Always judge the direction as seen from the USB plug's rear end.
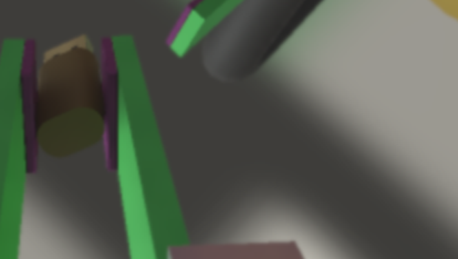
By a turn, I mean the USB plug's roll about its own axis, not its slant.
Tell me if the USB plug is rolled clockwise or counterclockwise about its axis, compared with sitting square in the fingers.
counterclockwise
